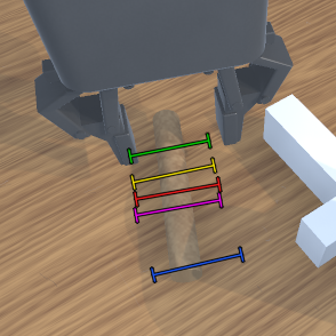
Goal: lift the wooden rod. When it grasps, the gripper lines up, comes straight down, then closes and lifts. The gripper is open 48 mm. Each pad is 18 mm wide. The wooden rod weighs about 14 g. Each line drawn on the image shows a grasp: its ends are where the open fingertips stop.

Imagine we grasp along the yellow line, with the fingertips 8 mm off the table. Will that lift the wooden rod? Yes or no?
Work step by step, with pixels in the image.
Open fingertips: (133, 182) and (213, 165)
Way in: clear.
The fingers overlap it by 9 mm from their tips.
Width at the pads: 17 mm
Once gripped, the pads press on it about 5° from head-on.
Weight: about 14 g
Center of mass: (175, 190), 12 mm horizontally from the middle of where it's gripped
The pads can hold that.
Answer: Yes
